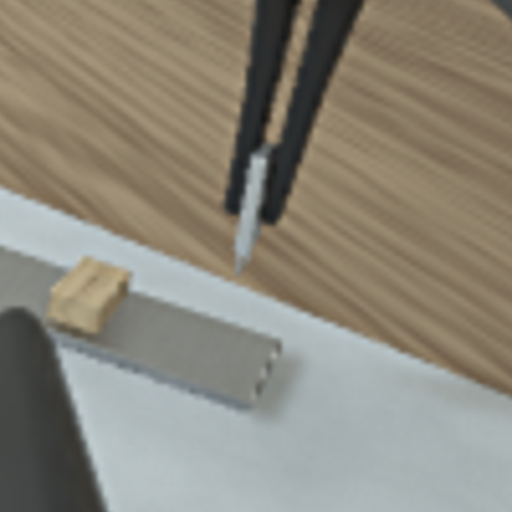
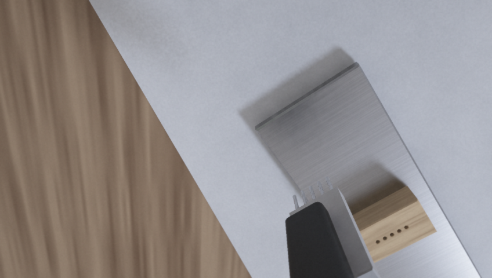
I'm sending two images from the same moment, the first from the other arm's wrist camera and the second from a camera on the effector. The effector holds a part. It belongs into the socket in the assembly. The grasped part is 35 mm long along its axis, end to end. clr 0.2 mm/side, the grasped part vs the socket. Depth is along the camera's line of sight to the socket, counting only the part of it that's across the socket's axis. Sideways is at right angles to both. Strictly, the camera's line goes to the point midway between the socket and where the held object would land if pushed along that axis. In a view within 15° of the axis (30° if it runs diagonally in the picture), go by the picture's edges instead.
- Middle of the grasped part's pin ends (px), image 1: (241, 269)
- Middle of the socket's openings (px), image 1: (92, 280)
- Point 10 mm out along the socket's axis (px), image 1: (98, 249)
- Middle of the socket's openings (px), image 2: (391, 234)
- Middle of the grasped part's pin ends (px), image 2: (310, 187)
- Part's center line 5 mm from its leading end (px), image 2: (314, 197)
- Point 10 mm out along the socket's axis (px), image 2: (403, 255)
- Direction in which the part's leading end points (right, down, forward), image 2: [-0.03, -0.44, 0.90]
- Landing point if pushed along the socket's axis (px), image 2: (304, 166)
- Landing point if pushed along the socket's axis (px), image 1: (231, 307)
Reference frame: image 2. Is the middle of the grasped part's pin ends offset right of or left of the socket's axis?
Left
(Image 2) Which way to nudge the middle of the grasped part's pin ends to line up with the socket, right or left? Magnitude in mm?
Right, 15.6 mm
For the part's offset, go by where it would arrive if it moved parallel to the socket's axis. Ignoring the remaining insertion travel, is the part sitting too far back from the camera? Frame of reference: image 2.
No.
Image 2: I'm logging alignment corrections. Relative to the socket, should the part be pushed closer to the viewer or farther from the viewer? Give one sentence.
It should be pushed farther from the viewer.
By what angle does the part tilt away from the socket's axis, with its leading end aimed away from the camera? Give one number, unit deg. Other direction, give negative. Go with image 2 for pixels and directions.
-3
